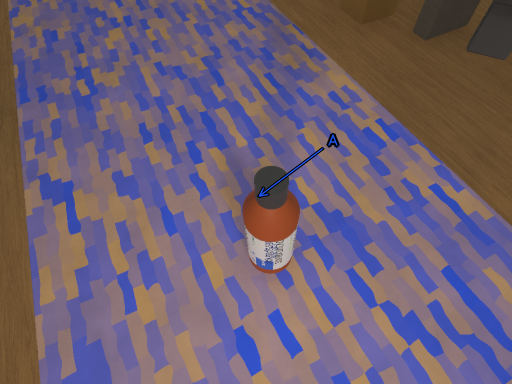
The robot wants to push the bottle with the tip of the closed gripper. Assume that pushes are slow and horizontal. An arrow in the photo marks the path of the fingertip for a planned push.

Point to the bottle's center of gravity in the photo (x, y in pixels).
(270, 229)

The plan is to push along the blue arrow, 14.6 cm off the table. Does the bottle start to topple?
Yes.
